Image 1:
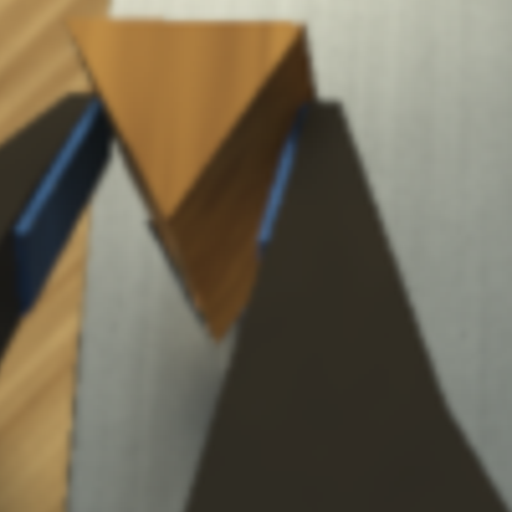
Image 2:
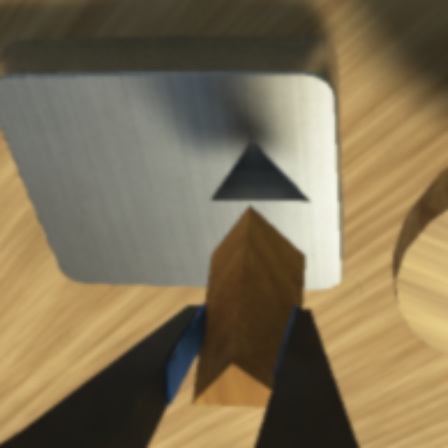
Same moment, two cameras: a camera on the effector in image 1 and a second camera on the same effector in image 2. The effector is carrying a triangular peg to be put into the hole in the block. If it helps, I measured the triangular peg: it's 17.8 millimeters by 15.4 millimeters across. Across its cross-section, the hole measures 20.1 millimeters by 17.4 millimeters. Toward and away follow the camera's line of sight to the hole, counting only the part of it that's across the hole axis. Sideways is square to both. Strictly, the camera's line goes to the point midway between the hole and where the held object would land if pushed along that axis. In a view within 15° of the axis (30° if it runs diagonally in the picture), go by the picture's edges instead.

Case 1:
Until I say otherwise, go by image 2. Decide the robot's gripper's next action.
Move the triangular peg 0.9 mm left and 0.6 mm closer to the camera. Then push it straight in.
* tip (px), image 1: (224, 230)
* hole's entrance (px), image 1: (249, 283)
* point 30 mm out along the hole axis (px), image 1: (210, 171)
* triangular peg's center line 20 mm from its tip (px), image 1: (196, 142)
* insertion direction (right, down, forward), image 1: [0.01, 0.45, 0.89]
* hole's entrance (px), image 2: (257, 181)
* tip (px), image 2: (255, 239)
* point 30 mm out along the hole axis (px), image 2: (242, 315)
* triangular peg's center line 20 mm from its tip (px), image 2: (245, 335)
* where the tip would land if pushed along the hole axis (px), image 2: (262, 184)
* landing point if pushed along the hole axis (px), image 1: (241, 275)
